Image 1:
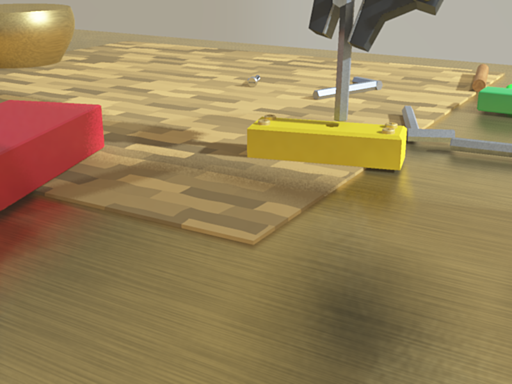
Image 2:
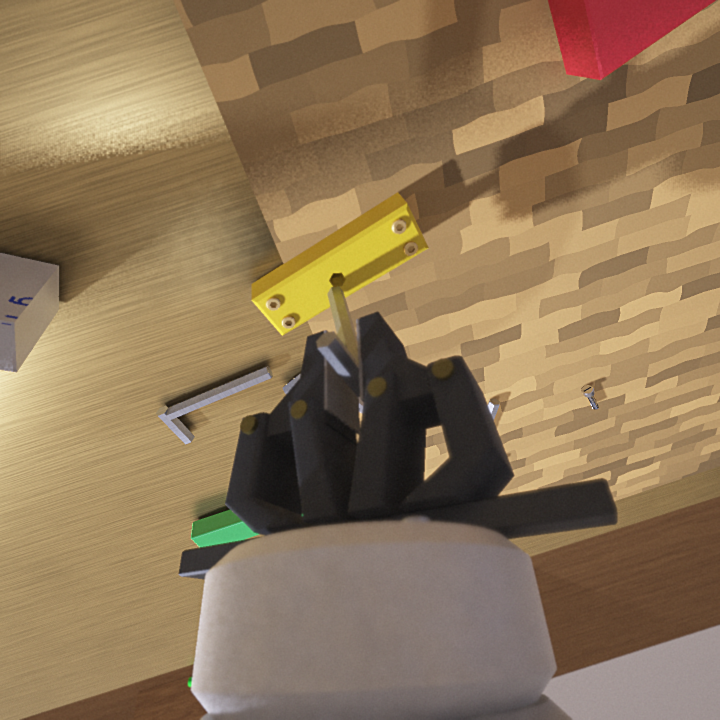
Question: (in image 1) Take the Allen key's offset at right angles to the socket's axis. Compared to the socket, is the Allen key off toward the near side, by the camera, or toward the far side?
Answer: Toward the far side, 2.3 mm.
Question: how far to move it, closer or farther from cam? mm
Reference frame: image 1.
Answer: closer, 2.3 mm
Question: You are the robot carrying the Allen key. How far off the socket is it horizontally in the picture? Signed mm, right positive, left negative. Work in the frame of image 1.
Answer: +3.2 mm
